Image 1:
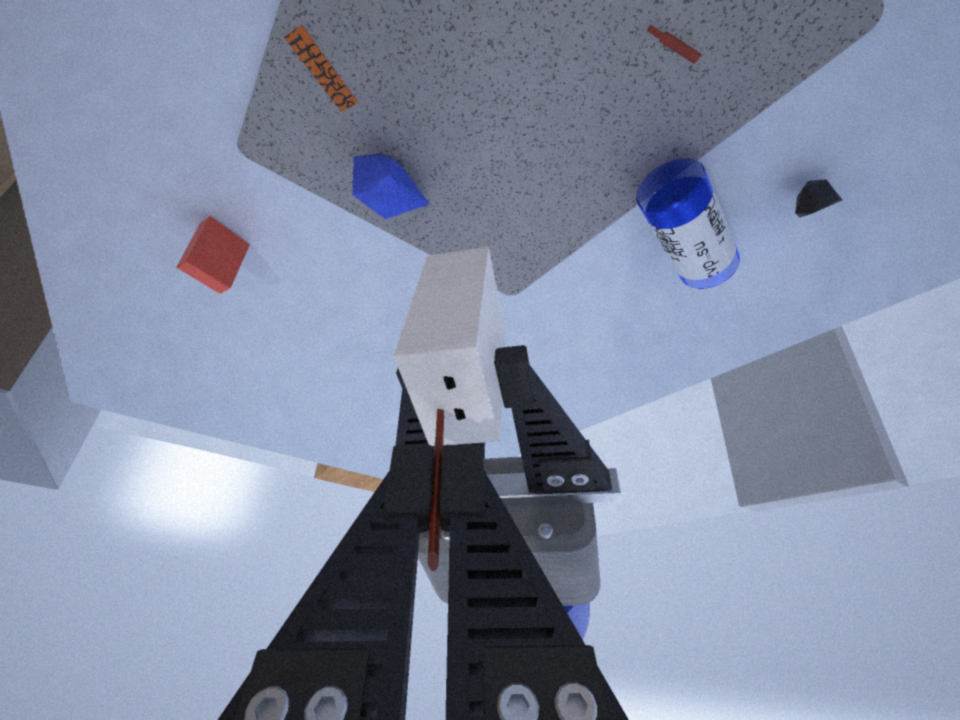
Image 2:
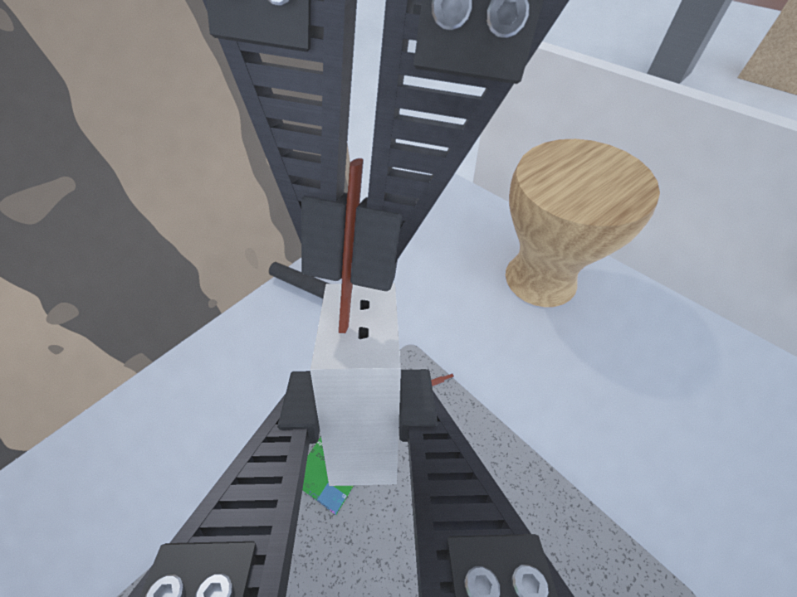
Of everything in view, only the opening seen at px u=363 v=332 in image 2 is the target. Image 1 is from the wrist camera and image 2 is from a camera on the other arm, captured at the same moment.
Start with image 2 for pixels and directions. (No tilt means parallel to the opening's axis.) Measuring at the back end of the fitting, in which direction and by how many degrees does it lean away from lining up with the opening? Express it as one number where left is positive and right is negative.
-7.0°
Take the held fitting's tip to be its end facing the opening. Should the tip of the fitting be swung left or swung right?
It should be swung right.
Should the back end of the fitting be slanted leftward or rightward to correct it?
It should be slanted leftward.
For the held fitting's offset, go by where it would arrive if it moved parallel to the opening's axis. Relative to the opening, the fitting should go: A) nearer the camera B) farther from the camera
A
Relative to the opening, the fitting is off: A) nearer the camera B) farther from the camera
B
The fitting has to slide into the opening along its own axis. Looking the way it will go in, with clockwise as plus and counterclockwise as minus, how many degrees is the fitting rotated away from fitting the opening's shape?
+12.8°
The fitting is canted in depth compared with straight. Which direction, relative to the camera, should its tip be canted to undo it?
Away from the camera
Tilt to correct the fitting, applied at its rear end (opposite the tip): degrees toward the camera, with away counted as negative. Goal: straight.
2.5°
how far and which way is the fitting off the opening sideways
5 mm left
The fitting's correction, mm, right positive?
5 mm
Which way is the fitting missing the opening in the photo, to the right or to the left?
It's missing it to the left.
